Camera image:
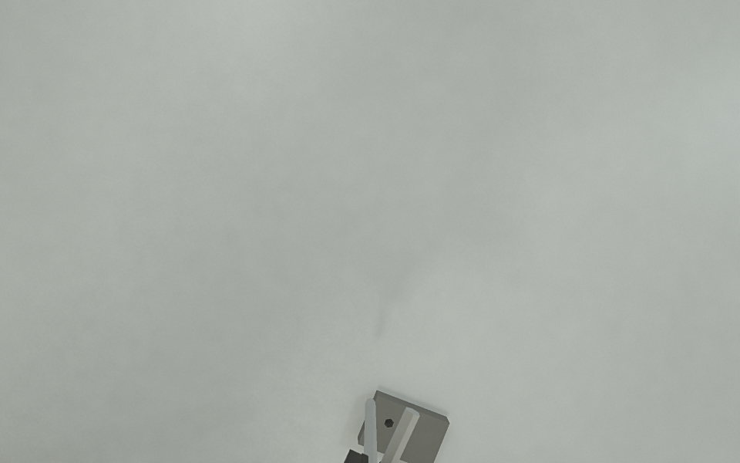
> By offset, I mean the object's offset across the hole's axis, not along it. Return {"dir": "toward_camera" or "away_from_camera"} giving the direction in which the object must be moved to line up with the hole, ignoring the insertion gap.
{"dir": "away_from_camera"}

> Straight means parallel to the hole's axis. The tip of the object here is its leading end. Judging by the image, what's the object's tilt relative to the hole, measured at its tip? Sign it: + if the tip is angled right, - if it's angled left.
3°

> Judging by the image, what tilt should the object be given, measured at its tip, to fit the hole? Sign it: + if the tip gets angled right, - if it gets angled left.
-3°

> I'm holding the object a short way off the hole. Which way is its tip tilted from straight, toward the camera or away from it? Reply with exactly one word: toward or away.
away

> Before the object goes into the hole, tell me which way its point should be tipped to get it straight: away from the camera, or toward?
Toward

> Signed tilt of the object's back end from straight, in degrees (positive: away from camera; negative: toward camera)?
-3°

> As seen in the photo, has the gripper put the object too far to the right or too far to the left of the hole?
It has put it too far to the left.

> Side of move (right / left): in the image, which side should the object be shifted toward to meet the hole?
Right
